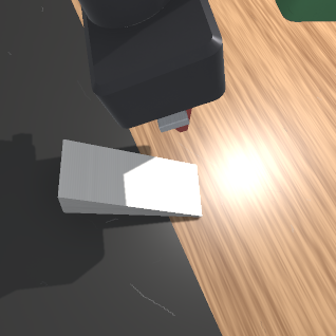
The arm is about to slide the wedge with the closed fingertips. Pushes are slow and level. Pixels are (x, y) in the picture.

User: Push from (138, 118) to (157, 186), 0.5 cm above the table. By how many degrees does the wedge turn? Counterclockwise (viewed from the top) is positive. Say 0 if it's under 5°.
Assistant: -33
